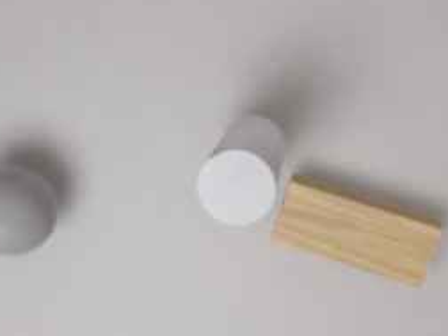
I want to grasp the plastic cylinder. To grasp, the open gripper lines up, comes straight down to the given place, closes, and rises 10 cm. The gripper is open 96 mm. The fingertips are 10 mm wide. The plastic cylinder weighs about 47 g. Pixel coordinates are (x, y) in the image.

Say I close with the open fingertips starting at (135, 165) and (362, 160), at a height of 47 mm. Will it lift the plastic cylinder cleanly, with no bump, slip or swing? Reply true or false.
true
